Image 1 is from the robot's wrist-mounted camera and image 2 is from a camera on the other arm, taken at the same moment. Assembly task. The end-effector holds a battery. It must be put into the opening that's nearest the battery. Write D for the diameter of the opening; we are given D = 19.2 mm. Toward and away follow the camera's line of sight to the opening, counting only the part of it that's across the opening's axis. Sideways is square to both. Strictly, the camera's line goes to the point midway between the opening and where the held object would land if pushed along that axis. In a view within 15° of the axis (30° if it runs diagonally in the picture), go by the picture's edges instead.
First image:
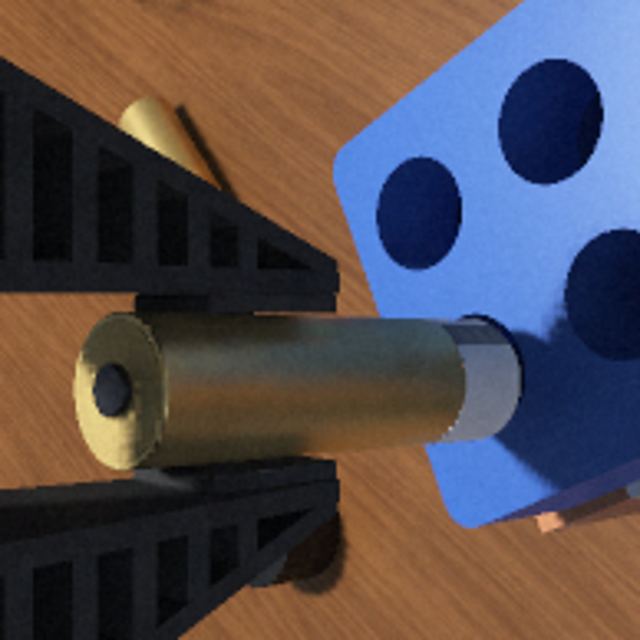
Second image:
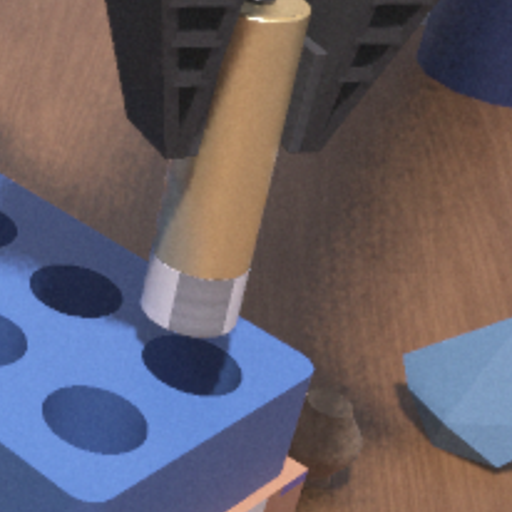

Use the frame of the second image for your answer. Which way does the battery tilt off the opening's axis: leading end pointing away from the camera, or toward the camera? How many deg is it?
0 degrees
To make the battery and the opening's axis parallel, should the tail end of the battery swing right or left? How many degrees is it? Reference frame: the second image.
Right, 2 degrees
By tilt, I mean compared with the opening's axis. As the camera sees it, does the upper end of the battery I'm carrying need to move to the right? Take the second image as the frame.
Yes
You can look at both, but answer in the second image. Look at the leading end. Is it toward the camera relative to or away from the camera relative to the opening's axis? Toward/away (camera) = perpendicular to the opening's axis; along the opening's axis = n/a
Away
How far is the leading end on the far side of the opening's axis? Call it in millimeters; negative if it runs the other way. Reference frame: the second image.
5.0
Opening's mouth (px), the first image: (476, 373)
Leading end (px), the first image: (472, 379)
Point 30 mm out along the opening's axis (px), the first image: (342, 381)
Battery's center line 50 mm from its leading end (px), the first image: (218, 387)
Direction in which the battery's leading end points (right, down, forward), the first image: [0.72, 0.02, 0.70]
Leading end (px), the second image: (188, 311)
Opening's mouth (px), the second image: (191, 364)
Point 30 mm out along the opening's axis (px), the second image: (227, 232)
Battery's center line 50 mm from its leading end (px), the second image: (240, 76)
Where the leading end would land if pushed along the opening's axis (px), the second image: (179, 346)
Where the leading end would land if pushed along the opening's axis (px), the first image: (506, 377)
